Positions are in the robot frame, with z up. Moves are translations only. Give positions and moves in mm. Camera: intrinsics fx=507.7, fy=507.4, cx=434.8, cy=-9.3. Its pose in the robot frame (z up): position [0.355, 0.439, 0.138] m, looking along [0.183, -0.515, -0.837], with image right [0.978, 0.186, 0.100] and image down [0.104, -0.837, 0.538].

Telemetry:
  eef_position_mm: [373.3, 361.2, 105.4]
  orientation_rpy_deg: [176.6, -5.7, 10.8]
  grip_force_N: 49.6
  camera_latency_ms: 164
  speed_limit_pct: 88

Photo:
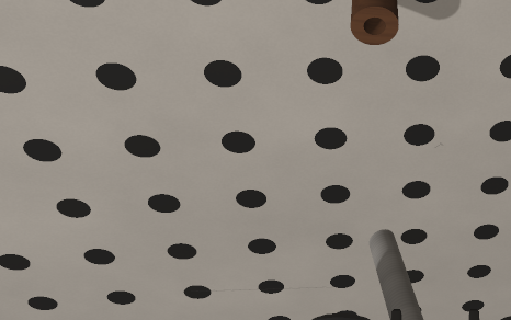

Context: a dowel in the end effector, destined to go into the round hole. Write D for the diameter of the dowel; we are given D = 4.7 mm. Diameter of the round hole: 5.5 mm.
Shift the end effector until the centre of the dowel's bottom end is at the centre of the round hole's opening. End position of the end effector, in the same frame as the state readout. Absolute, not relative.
[370.8, 371.6, 55.4]
